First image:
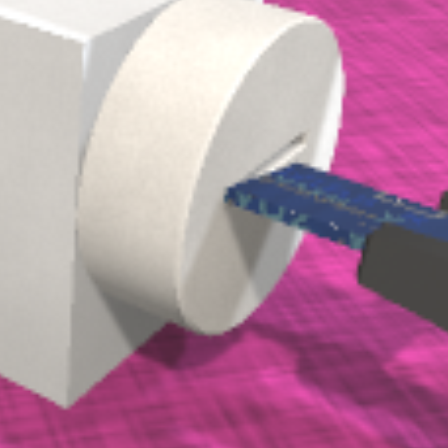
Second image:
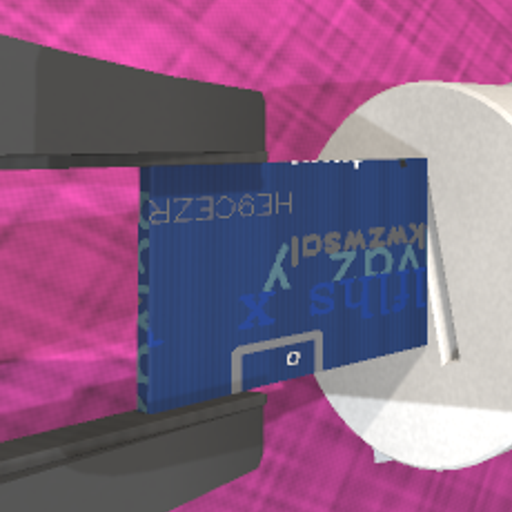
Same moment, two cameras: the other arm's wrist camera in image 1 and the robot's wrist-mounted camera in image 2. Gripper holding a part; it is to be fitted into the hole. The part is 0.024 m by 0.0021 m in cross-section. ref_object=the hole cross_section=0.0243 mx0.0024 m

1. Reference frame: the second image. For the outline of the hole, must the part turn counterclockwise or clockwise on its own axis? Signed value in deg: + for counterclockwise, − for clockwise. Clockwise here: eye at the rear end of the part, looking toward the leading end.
14
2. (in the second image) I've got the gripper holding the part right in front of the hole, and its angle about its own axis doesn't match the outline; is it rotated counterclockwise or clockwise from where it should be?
It's rotated 14° clockwise from where it should be.
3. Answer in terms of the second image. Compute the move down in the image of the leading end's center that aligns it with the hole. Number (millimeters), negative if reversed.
2.2
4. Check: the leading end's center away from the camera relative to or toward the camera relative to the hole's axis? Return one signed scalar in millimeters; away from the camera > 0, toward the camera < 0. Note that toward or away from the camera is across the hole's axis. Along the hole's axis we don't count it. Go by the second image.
1.6
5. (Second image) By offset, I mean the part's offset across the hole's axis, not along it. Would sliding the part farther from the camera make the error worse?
Yes
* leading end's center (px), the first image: (262, 180)
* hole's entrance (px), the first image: (269, 166)
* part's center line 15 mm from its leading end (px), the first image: (356, 213)
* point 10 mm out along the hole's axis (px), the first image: (331, 187)
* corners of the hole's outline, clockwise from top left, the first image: (229, 189), (307, 130), (305, 144), (228, 204)
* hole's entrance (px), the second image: (434, 266)
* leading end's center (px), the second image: (422, 250)
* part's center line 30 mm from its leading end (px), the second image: (166, 286)
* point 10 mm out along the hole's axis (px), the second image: (363, 277)
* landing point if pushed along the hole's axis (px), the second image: (423, 250)
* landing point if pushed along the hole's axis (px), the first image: (261, 179)
